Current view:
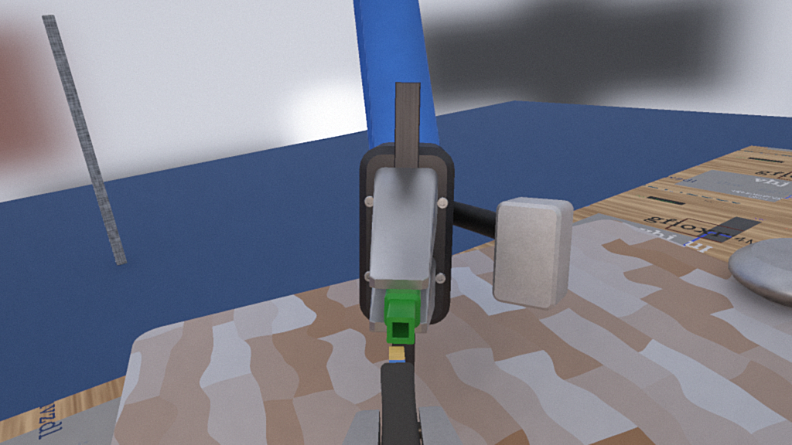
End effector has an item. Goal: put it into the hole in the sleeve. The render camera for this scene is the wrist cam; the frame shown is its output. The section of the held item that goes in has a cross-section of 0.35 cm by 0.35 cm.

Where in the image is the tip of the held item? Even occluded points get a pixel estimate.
(396,353)
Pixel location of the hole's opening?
(400,330)
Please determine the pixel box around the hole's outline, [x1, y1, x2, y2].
[392, 322, 408, 338]
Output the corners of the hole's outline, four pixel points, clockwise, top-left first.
(392,322), (408,323), (408,338), (392,337)
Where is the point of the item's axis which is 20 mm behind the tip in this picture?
(398,394)
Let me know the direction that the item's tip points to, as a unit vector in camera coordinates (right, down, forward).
[-0.02, -0.16, 0.99]
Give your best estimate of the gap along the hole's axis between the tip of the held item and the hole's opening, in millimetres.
6.8
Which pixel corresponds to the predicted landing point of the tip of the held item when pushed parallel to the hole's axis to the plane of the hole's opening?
(397,341)
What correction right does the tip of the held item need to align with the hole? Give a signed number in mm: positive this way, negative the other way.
+0.5
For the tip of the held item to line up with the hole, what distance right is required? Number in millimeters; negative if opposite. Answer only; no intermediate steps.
+0.5
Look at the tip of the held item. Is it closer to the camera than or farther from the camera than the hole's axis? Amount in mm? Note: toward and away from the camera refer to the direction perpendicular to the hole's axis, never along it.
2.9 mm farther
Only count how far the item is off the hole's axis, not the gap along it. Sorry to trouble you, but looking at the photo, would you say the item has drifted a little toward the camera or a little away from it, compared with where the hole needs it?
away
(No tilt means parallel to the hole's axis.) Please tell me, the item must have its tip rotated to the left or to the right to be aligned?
To the right.
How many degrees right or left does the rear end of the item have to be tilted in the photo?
3° left.
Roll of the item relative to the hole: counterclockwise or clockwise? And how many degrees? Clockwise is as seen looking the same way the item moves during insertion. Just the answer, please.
1 deg counterclockwise
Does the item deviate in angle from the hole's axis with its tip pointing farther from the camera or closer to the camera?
Farther
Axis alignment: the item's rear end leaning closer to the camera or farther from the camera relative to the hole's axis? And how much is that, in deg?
2 deg closer
